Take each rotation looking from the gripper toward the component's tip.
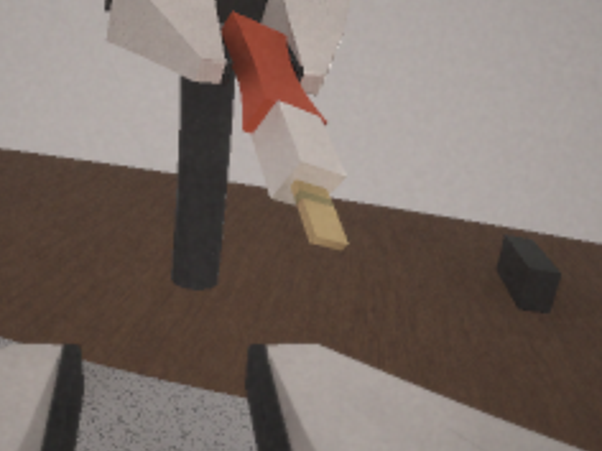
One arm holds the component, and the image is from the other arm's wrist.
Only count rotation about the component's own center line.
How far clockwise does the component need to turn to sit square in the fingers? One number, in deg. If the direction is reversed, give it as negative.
16
